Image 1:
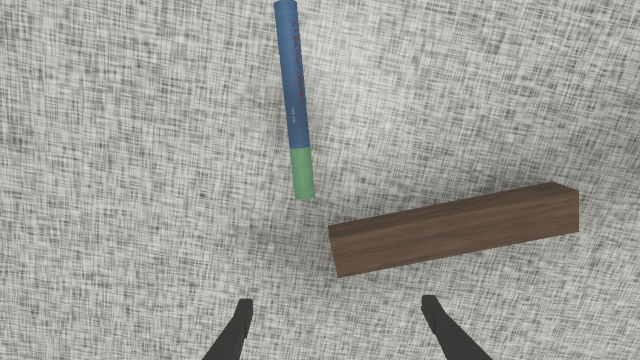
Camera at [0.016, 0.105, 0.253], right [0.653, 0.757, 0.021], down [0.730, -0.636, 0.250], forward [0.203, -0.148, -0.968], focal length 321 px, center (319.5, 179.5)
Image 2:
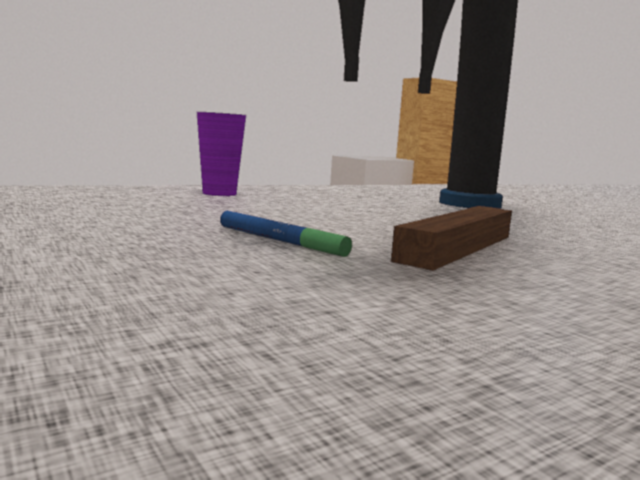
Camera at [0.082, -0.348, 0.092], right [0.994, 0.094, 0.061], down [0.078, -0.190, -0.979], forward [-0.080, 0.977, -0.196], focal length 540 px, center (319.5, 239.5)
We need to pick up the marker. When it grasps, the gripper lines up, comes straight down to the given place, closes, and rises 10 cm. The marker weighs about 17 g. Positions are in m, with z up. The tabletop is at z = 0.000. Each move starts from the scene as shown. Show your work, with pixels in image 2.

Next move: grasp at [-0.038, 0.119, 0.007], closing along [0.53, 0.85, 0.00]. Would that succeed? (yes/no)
Open fingertips: [195, 227] and [259, 219]
Their height above the table: 0.007 m
Way in: clear.
The fingers overlap it by 0.009 m from their tips.
Width at the pads: 0.015 m
Once gripped, the pads press on it head-on.
Weight: about 17 g
Center of mass: [280, 231], 0.059 m horizontally from the middle of where it's gripped
The pads can hold that.
Answer: yes

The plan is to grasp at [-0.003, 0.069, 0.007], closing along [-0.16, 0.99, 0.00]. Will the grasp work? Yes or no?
Open fingertips: [258, 227] and [254, 246]
Their height above the table: 0.007 m
Way in: a finger hits the marker at [254, 216].
Answer: No

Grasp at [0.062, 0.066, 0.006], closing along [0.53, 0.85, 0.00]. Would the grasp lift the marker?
Open fingertips: [306, 250] and [364, 238]
Their height above the table: 0.006 m
Way in: clear.
The fingers overlap it by 0.010 m from their tips.
Width at the pads: 0.015 m
Once gripped, the pads press on it head-on.
Weight: about 17 g
Center of mass: [280, 231], 0.055 m horizontally from the middle of where it's gripped
The pads can hold that.
Answer: Yes

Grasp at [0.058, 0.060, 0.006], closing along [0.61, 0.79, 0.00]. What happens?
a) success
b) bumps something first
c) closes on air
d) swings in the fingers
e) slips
Open fingertips: [295, 251] and [362, 240]
Their height above the table: 0.006 m
Way in: clear.
The fingers overlap it by 0.010 m from their tips.
Width at the pads: 0.016 m
Once gripped, the pads press on it head-on.
Weight: about 17 g
Center of mass: [280, 231], 0.054 m horizontally from the middle of where it's gripped
The pads can hold that.
Answer: a

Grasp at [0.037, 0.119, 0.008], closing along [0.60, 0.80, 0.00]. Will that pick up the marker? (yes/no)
Open fingertips: [281, 231] and [341, 224]
Their height above the table: 0.008 m
Way in: a finger hits the marker at [278, 222].
Answer: no
